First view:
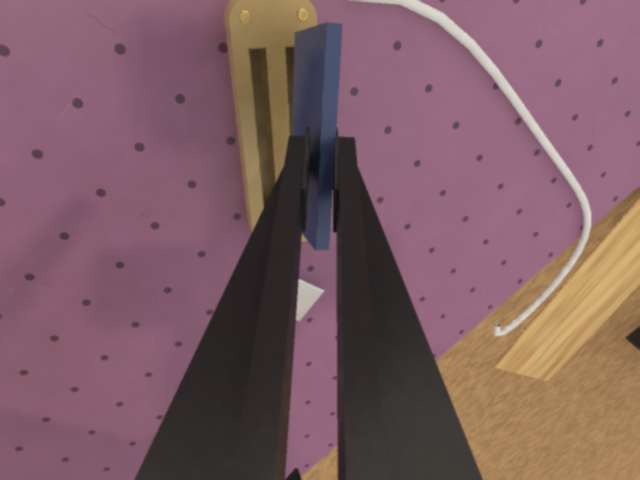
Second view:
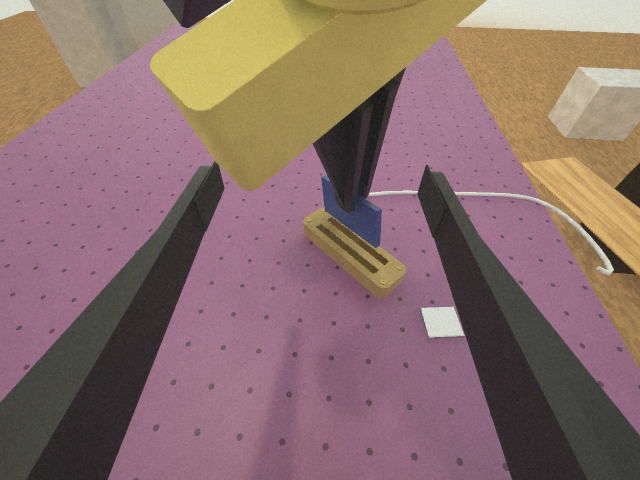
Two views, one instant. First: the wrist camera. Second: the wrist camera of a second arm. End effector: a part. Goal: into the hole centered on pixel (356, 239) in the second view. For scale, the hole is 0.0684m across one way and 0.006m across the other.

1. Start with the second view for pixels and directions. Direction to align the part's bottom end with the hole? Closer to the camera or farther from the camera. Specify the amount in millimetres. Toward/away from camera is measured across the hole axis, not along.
Closer, 2 mm
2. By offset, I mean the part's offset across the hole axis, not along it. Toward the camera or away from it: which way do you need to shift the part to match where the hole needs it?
Toward
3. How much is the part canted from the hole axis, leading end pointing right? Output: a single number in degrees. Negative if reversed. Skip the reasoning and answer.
7
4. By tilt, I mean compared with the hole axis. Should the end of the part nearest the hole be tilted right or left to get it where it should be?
left
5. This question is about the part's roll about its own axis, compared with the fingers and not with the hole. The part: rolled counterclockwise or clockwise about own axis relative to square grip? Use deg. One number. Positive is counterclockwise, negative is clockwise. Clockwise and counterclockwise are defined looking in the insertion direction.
-1
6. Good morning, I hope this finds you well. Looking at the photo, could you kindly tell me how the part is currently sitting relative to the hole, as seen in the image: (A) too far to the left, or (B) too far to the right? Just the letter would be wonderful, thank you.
A
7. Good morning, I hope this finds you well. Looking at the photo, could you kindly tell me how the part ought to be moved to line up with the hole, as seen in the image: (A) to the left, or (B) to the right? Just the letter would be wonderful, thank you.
B
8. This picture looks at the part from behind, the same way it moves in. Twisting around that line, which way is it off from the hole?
Clockwise.
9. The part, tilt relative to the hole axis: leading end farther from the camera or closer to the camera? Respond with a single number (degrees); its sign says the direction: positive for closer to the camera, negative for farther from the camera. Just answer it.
7
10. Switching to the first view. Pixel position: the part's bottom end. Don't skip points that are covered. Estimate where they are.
(298, 132)
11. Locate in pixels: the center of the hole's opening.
(297, 138)
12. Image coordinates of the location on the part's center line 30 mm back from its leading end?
(322, 144)
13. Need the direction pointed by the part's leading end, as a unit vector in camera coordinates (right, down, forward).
[-0.30, -0.35, 0.89]
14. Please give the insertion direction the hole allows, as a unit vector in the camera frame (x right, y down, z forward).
[-0.29, -0.51, 0.81]
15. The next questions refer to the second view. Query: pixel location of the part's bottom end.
(350, 226)
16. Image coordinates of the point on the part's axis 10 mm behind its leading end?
(349, 217)
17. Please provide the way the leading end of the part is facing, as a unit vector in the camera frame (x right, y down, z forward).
[0.09, 0.75, 0.66]
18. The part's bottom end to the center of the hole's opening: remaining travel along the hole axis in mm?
13 mm
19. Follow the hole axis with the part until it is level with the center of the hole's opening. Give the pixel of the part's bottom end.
(348, 236)
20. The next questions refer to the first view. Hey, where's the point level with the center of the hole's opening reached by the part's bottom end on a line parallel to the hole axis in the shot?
(290, 122)
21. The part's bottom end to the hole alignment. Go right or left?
Right
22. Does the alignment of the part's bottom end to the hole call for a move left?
No
